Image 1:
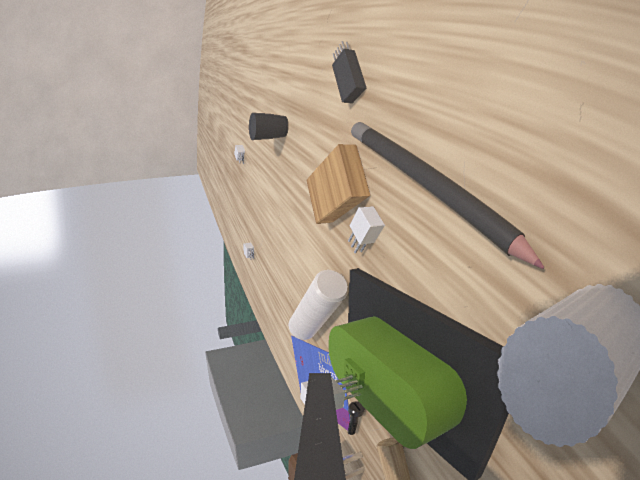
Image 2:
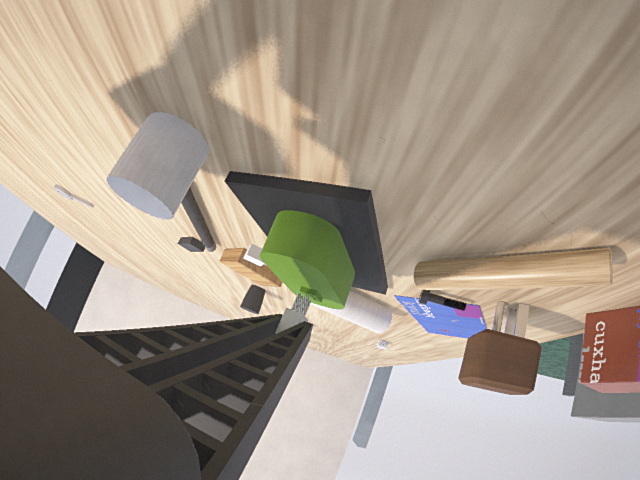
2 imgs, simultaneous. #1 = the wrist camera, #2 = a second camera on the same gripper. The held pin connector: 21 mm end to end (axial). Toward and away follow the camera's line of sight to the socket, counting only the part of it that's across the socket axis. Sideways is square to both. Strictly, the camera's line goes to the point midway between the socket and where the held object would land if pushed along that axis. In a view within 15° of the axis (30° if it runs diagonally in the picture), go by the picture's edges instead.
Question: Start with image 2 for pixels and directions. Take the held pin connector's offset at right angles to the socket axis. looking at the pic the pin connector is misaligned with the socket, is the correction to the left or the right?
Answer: to the right
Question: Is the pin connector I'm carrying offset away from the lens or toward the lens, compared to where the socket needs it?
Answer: It's offset toward the lens.
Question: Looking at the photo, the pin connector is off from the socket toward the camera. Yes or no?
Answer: Yes
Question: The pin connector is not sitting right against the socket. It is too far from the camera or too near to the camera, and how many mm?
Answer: Too near to the camera, by 6.6 mm.
